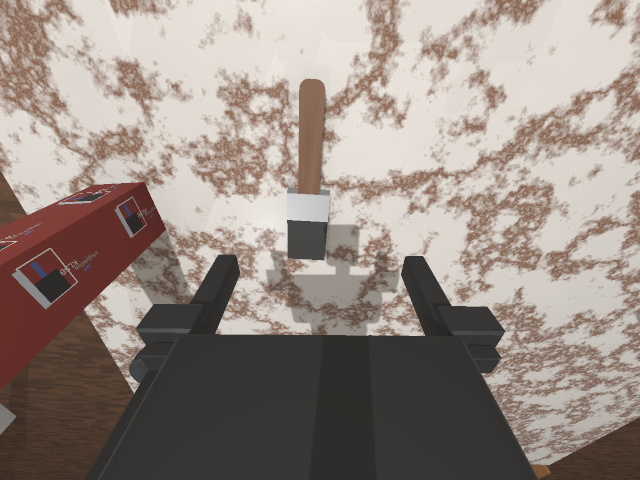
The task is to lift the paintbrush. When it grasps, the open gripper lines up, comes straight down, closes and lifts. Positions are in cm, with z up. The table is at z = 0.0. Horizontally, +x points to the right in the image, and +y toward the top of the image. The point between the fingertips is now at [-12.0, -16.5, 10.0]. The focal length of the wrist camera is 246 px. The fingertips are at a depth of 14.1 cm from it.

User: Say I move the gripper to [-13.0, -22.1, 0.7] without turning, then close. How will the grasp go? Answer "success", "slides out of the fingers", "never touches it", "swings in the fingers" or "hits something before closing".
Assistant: success

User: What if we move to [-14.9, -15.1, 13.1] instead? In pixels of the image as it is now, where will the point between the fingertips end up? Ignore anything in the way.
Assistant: [252, 282]

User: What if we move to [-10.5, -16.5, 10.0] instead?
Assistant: [346, 263]
